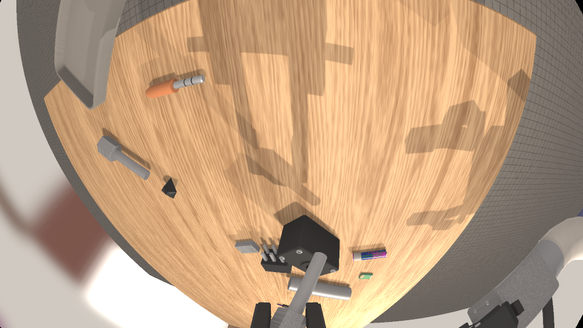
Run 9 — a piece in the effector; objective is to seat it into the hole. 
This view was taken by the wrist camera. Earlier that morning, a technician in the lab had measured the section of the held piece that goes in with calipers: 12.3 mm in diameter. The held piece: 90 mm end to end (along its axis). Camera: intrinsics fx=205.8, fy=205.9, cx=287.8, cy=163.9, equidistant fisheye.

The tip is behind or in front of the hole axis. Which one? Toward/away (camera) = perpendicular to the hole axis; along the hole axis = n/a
in front
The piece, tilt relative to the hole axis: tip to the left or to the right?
right
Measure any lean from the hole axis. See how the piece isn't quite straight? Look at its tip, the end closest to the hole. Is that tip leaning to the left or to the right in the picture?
Right
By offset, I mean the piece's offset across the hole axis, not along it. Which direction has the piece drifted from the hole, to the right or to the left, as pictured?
It has drifted to the right.
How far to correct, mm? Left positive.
7.4 mm
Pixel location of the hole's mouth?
(311, 267)
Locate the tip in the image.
(320, 255)
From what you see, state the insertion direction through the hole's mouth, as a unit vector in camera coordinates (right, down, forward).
[0.18, -0.58, 0.79]
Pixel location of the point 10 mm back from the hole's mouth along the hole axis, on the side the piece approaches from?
(310, 275)
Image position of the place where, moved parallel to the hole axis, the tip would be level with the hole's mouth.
(321, 251)
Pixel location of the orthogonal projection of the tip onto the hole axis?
(311, 271)
